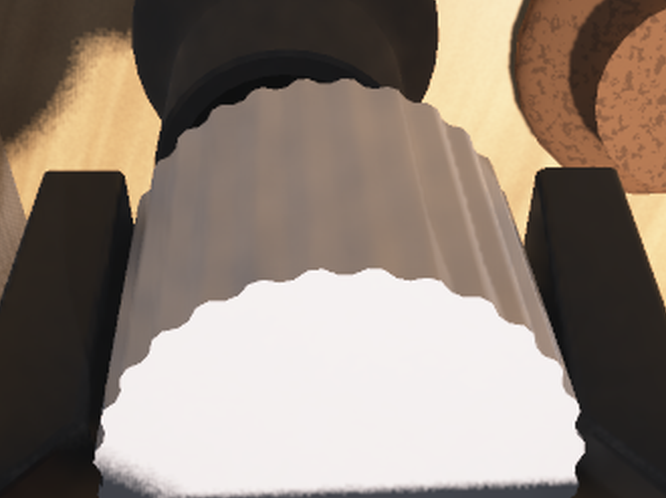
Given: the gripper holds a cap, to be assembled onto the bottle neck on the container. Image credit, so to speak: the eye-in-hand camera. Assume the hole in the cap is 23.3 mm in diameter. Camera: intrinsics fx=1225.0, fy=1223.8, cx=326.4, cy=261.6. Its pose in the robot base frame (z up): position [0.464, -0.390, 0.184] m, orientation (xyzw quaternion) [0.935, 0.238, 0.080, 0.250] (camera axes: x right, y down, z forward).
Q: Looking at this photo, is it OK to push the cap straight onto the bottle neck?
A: No. Move the cap 3 mm left. Then push it straight on.
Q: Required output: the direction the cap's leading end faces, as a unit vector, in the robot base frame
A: [-0.03, 0.02, -1.00]
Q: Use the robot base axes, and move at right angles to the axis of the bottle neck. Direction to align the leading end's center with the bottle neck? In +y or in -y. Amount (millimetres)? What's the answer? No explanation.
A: -y, 1 mm
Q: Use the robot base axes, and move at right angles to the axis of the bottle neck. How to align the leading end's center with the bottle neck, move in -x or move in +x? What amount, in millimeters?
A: -x, 2 mm
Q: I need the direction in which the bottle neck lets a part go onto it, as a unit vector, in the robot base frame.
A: [0.00, 0.00, -1.00]
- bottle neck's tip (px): (286, 176)
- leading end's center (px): (323, 253)
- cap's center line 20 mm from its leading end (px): (337, 426)
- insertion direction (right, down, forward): [-0.03, -0.51, 0.86]
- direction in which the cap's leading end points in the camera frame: [-0.04, -0.53, 0.84]
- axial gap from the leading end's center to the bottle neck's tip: 13 mm
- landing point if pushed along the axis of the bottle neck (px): (318, 173)
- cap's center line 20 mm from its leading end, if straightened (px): (332, 418)
